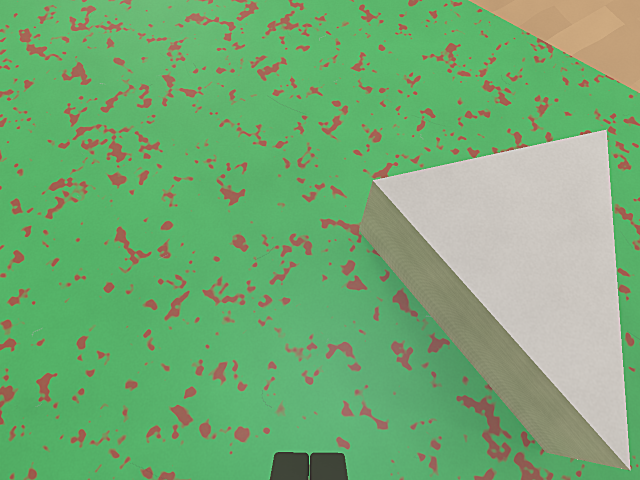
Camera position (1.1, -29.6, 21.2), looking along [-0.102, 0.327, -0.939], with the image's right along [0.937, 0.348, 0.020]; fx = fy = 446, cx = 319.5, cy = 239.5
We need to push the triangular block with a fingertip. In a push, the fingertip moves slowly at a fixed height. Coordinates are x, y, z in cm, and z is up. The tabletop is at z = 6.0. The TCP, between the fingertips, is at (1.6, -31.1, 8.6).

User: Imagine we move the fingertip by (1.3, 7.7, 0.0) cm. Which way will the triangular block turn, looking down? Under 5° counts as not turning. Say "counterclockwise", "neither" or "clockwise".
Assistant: clockwise
